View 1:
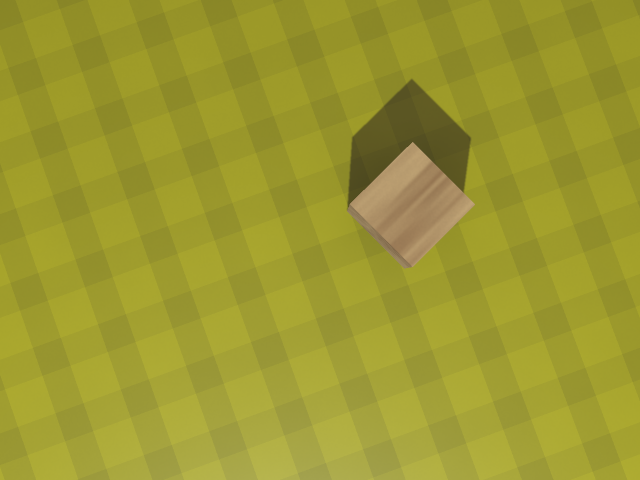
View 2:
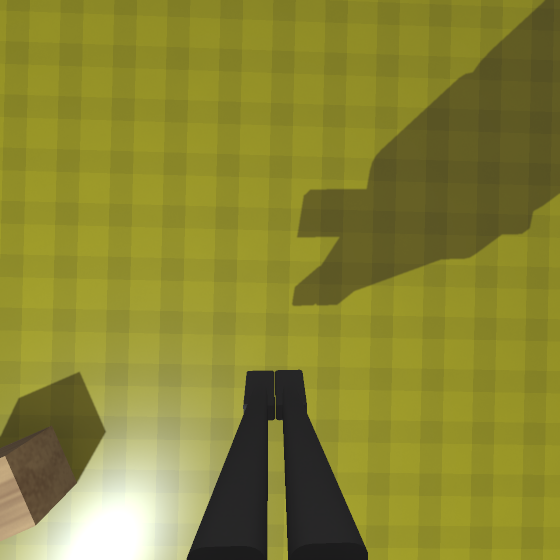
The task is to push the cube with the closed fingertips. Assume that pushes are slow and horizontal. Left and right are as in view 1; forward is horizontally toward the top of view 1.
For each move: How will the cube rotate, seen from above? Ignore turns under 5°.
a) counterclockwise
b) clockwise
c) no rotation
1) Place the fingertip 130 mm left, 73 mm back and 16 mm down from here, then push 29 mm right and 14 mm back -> c
